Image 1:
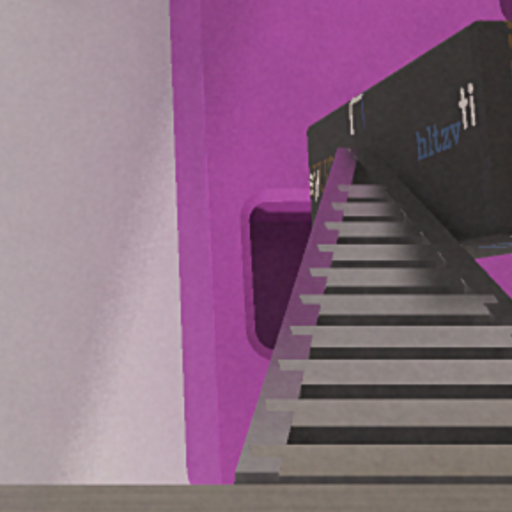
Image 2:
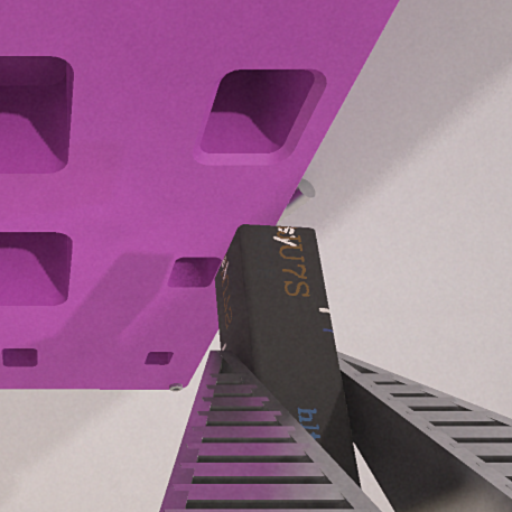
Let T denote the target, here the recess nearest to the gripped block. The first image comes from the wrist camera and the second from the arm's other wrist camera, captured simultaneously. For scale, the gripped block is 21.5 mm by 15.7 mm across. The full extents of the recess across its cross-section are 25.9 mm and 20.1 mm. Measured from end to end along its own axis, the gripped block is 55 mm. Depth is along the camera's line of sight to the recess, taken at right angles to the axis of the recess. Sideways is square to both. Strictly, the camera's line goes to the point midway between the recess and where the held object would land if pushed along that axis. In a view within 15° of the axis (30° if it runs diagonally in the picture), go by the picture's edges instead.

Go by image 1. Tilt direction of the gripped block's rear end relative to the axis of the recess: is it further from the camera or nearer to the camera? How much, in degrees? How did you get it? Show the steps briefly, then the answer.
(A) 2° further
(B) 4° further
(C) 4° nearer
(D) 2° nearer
Tip at (360,196)
30 mm back along its center line: (447,164)
If it were straight, that would be at (433,157)
The difference has a component of 10.3 px further from the camera
At about 7.91 px/mm, that's 10.3 / 7.91 = 1.3 mm
Its rear end leans asin(1.3 / 30) = 2° that way, so its tip points nearer to the camera
=> A
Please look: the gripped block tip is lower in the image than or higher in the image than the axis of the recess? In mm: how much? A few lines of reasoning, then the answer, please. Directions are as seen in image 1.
Tip at (360,196), recess at (311,273)
Gap along the axis ≈ 29.8 mm
Pushed straight in, it lands at (311,222)
Its miss has a component of 47.1 px toward the top of the picture
Scale that way ≈ 5.86 px/mm
Offset = 47.1 / 5.86 = 8.0 mm
=> higher, 8.0 mm
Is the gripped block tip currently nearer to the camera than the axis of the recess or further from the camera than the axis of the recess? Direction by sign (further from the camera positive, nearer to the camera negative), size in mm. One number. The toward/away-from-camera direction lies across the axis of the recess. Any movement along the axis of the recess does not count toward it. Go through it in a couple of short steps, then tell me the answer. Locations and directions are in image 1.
Image 1: tip at (360,196), recess at (311,273)
Image 2: tip at (261,254), recess at (255,121)
Let g be the gap along the axis, d the offset away from image 1's camera, and s the offset downward in image 1
s ≈ -8.0 mm
In image 1 it looks 10.8 mm out along the axis: 0.26 g + 0.96 d + 0.08 s = 10.8
In image 2 it looks 27.6 mm out along the axis: 0.75 g - 0.01 d - 0.66 s = 27.6
Solving: g = 29.8 mm, d = 3.8 mm
=> 3.8
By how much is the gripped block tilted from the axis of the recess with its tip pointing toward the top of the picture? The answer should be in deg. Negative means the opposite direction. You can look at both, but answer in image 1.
3
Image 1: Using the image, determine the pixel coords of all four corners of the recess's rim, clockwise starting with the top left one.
(250,200), (363,199), (375,349), (258,350)
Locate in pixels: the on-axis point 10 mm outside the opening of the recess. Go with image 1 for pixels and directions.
(326,268)
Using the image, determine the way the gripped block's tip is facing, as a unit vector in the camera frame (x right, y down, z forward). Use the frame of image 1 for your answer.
[-0.07, 0.23, 0.97]
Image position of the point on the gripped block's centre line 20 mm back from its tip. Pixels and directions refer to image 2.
(272,335)
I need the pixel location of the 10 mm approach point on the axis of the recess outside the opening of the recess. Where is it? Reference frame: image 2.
(262,155)
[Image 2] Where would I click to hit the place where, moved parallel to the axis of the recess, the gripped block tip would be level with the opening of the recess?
(242,148)
